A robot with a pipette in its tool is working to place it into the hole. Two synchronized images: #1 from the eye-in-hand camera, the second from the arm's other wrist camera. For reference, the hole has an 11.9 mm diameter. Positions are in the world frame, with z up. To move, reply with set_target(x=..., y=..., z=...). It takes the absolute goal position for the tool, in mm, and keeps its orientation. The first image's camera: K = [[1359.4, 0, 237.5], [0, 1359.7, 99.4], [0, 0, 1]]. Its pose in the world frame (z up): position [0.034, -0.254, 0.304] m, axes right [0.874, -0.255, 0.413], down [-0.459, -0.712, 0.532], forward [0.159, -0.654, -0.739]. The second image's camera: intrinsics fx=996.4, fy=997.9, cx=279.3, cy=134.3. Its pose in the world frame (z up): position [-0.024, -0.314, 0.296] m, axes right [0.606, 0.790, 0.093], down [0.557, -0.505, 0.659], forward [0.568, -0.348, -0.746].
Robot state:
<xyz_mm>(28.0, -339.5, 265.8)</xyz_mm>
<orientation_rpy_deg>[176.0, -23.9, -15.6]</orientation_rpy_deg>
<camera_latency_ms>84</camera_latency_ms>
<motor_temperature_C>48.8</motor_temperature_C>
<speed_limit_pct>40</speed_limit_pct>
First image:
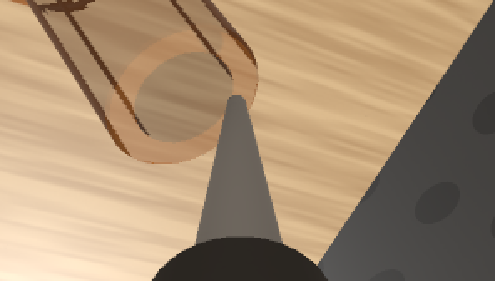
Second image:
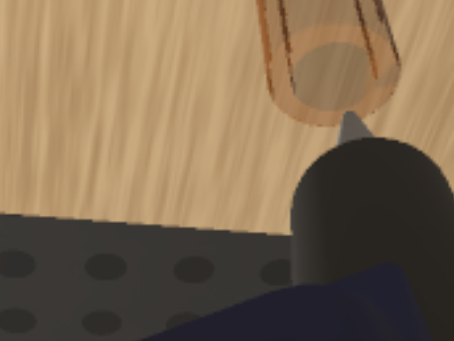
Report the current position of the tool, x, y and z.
(28.0, -339.5, 265.8)

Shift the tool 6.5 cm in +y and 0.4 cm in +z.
set_target(x=28.0, y=-274.5, z=269.8)
